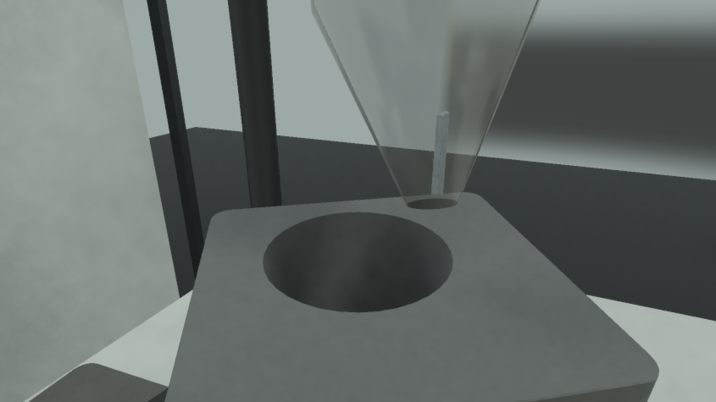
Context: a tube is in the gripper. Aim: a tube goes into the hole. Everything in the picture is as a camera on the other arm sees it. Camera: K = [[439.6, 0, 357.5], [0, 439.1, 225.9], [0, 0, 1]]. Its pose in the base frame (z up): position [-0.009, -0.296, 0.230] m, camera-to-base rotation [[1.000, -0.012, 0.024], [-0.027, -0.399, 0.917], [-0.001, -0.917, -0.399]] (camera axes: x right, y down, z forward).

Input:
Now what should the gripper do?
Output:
Swing the tube's tail end 5.5° right and 12.7° toward the camera, pivoting on its leading end. Move the tube 0.81 cm left and 0.31 cm away from the camera. Then guide it straight in.
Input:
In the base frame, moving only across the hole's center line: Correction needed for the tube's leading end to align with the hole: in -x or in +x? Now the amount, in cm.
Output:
-x, 0.77 cm
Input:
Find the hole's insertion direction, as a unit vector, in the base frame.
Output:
[0.00, 0.07, -1.00]
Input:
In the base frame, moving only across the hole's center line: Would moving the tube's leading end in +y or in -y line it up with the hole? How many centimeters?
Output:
+y, 0.40 cm
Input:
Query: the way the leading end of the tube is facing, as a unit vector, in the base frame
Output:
[0.07, -0.16, -0.98]
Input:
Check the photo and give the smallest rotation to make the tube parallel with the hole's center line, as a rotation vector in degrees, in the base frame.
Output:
[13, 4, 0]
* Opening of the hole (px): [357, 252]
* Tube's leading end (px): [432, 203]
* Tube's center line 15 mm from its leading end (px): [426, 51]
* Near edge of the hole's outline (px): [347, 312]
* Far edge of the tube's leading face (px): [430, 198]
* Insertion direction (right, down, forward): [0.00, 0.89, 0.46]
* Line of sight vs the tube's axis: 77.8°
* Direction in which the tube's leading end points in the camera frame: [0.08, 0.96, 0.25]
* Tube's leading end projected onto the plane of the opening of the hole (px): [426, 270]
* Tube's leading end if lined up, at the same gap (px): [357, 189]
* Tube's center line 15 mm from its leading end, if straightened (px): [445, 50]
